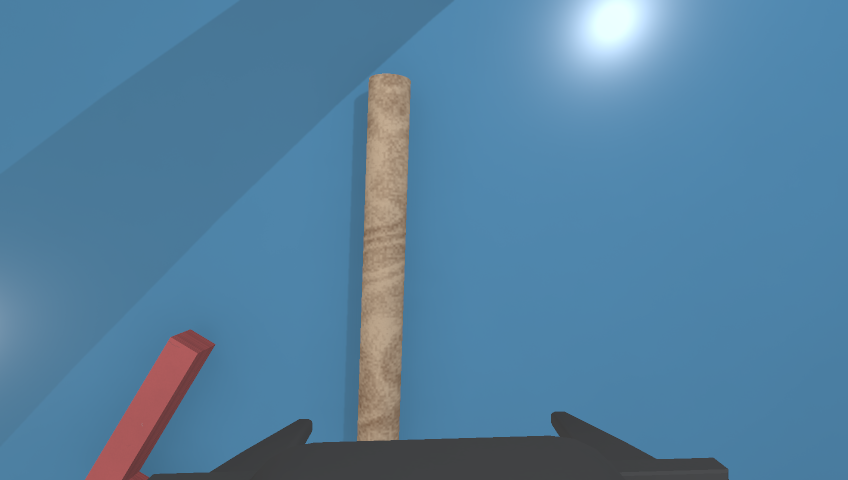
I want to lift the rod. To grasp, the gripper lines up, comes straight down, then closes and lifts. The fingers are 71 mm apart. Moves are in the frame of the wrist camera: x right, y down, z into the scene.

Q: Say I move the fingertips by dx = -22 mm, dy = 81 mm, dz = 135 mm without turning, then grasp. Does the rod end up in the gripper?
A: No.

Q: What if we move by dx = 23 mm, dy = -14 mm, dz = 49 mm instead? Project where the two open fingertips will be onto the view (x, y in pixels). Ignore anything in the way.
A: (398, 344) and (577, 339)

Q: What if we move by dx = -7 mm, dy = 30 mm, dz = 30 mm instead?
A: (310, 479) and (508, 473)

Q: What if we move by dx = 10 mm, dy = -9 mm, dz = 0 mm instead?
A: (346, 394) and (585, 387)
